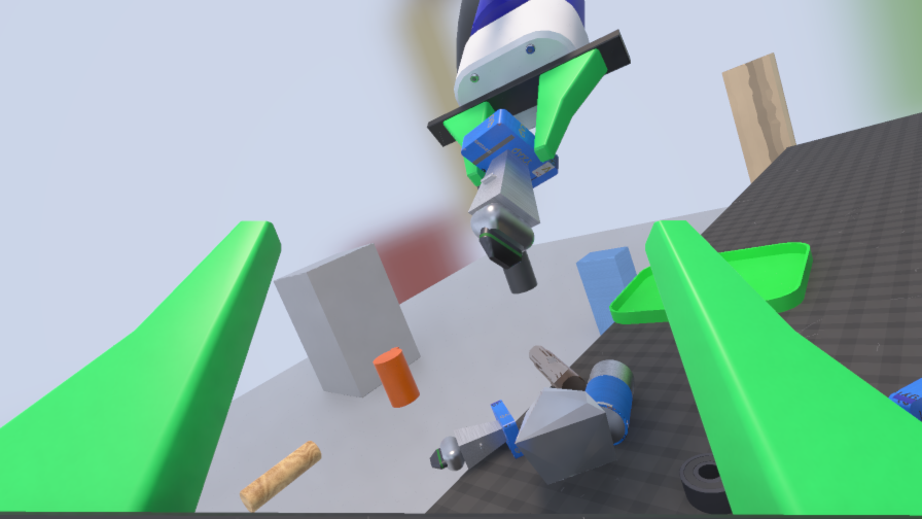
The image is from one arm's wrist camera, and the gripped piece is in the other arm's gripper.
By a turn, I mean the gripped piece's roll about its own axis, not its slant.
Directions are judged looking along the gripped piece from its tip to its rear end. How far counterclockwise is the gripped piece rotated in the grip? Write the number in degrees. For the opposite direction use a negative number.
14
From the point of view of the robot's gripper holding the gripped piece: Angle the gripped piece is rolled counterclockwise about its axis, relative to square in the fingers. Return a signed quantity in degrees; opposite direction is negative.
-14
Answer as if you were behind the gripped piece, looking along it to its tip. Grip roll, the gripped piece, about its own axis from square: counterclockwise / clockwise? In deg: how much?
clockwise, 14°
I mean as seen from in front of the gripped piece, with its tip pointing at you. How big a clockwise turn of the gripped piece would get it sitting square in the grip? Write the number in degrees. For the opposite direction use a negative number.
14
